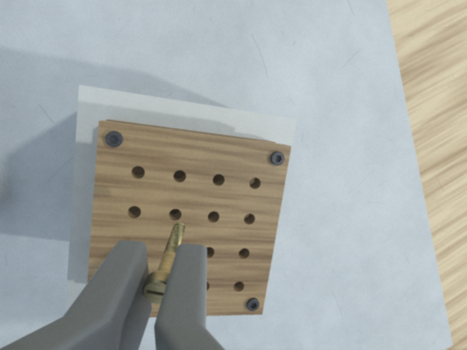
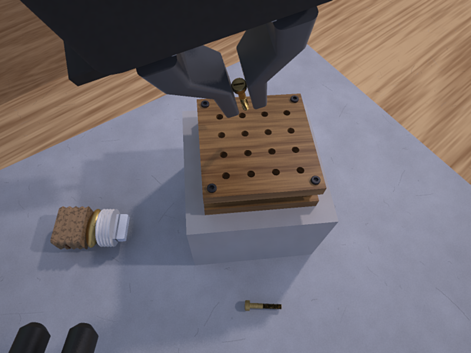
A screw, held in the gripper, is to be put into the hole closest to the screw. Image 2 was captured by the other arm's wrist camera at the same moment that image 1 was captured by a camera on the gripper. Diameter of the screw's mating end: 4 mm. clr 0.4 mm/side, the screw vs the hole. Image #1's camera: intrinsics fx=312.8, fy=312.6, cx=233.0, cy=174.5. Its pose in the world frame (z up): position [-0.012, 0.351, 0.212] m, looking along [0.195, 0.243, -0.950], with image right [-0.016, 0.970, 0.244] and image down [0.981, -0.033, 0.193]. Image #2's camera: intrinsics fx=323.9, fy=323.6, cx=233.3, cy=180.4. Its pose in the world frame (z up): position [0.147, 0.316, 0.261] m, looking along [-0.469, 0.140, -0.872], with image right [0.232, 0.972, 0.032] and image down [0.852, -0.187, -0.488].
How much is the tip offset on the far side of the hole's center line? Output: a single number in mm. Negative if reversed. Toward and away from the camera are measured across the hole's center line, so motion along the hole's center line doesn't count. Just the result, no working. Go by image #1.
-2.7
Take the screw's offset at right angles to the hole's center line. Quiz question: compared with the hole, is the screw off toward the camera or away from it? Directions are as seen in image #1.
Toward it
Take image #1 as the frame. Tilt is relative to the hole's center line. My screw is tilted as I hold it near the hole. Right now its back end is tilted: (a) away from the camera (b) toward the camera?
a
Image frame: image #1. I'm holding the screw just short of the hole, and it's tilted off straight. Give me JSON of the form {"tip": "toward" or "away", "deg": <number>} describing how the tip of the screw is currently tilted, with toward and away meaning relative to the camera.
{"tip": "toward", "deg": 11}
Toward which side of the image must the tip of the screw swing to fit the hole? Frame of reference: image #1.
Left
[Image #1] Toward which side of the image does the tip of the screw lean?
Right
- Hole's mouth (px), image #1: [175, 214]
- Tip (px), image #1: [179, 227]
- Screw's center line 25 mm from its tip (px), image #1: [160, 285]
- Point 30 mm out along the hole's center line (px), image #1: [182, 246]
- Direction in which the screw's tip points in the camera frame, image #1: [0.03, -0.41, 0.91]
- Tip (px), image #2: [245, 107]
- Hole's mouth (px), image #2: [244, 133]
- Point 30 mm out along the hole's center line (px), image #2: [248, 100]
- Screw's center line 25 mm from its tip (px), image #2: [239, 86]
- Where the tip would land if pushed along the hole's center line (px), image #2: [243, 130]
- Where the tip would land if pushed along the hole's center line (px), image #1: [174, 207]
